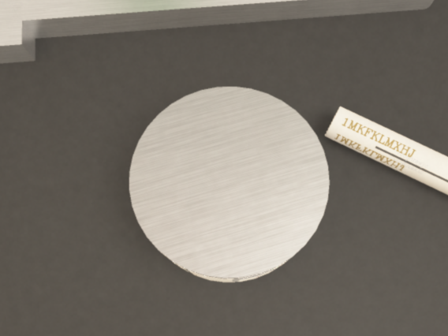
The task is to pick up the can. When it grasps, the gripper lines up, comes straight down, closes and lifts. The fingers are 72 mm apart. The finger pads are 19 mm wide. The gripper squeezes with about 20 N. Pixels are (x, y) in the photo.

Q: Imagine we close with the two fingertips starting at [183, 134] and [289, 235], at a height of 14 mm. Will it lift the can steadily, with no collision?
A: No
